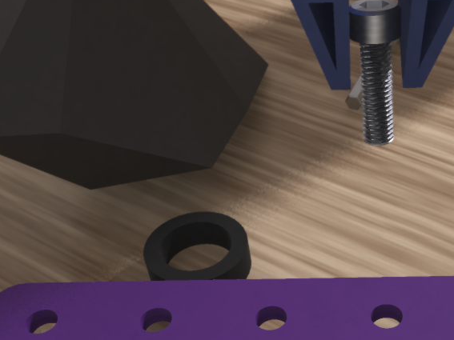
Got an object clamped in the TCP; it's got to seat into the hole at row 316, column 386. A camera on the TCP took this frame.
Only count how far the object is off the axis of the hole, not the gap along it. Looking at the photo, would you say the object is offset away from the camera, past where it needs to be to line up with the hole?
Yes

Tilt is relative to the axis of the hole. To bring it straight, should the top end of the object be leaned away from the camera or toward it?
Lean it 10 degrees toward the camera.

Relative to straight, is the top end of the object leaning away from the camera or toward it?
It leans 10 degrees away from the camera.

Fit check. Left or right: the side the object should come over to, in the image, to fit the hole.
Right

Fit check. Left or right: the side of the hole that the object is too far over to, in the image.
Left
